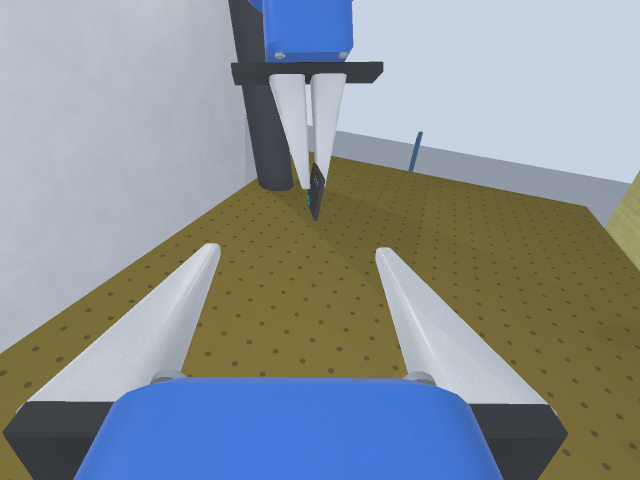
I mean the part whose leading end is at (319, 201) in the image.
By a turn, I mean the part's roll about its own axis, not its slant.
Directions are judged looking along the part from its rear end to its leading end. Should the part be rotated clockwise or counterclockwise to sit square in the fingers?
clockwise
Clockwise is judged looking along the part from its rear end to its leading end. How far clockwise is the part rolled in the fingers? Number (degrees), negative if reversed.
-10
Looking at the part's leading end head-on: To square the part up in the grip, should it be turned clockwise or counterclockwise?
counterclockwise
